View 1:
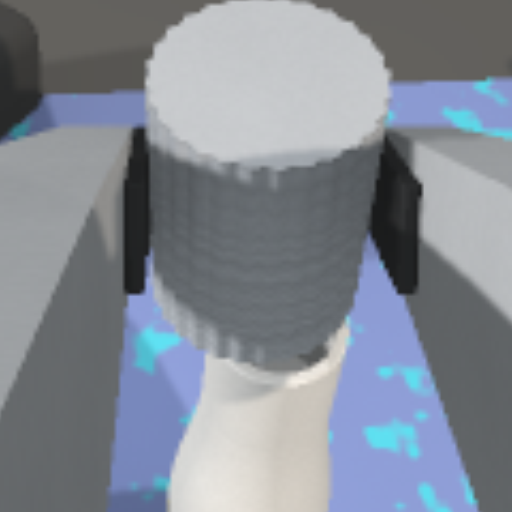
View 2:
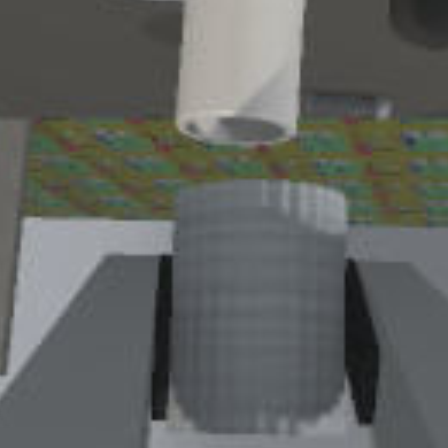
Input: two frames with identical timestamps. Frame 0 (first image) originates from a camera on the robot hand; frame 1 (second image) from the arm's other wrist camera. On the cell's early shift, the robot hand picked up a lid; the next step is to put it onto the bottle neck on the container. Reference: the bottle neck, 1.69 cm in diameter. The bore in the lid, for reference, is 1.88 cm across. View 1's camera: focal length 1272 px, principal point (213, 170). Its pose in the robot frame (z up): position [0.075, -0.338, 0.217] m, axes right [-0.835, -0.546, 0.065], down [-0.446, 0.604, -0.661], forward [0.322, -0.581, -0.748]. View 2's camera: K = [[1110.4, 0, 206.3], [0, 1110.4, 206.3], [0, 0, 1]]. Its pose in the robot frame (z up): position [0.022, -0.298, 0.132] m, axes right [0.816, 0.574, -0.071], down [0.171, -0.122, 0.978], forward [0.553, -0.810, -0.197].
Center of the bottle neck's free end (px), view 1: (279, 324)
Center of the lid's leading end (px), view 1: (254, 277)
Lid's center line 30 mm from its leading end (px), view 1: (267, 91)
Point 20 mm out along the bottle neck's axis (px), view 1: (299, 219)
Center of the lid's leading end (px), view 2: (259, 198)
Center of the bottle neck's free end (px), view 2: (235, 130)
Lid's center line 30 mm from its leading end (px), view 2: (256, 419)
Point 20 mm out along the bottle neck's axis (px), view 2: (225, 272)
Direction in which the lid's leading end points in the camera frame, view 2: [0.02, -0.98, 0.20]
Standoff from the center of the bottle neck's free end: 9.4 mm
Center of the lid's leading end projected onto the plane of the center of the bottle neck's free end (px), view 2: (263, 132)
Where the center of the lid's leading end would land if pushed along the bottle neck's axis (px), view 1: (247, 323)

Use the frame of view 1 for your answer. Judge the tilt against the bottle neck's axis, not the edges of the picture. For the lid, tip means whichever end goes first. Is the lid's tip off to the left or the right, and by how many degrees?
The right, 3°

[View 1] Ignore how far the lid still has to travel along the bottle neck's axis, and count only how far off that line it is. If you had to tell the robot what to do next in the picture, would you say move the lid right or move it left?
I'd say move it right.

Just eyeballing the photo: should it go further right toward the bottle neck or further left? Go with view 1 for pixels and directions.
It should go further right.
